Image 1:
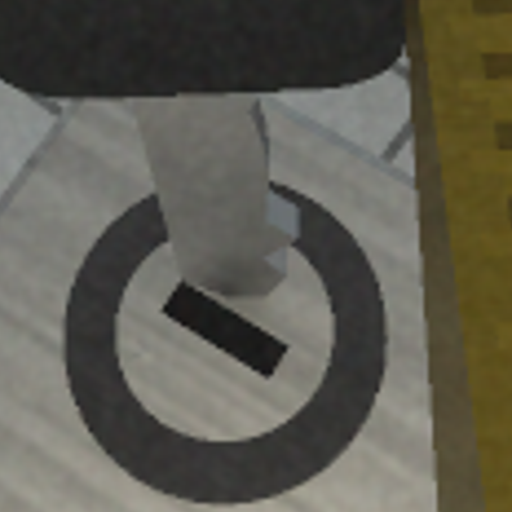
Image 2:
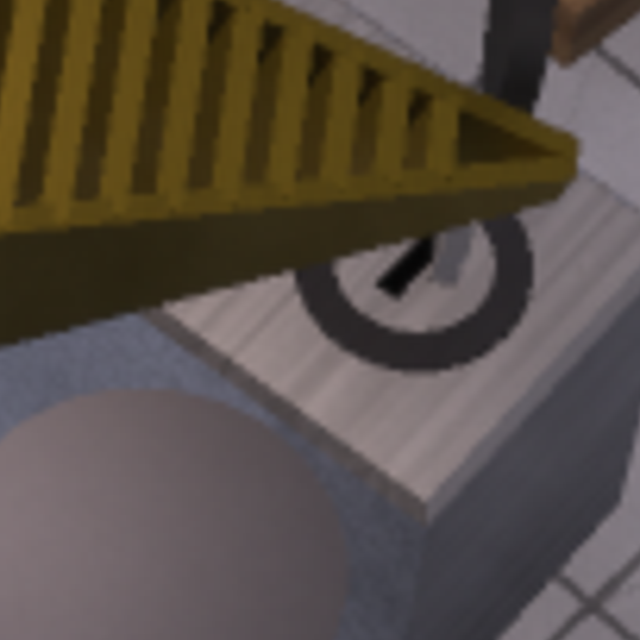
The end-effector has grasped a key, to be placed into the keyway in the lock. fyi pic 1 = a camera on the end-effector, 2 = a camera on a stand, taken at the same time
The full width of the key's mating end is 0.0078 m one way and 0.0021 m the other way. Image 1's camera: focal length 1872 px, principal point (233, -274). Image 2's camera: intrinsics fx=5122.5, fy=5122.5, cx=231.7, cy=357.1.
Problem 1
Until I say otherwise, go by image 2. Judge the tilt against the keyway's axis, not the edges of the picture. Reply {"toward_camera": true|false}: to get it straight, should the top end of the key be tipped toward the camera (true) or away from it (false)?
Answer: {"toward_camera": true}
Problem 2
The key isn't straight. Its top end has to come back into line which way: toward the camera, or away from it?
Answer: toward
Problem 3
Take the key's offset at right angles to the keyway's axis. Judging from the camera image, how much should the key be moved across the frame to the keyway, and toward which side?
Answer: 3 mm toward the left
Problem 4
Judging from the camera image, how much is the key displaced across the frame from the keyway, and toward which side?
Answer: 3 mm toward the right
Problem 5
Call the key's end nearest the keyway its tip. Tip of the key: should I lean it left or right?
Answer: Right.
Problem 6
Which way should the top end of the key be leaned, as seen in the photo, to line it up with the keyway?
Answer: Left
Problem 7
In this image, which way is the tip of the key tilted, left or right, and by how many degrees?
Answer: Left, 4 degrees
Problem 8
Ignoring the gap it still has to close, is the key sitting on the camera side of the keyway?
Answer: Yes
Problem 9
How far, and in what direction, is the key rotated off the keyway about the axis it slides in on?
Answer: 32 degrees counterclockwise
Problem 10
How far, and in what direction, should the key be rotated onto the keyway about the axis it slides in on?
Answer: 32 degrees clockwise
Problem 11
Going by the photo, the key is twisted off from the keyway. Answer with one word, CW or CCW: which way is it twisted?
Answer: CCW
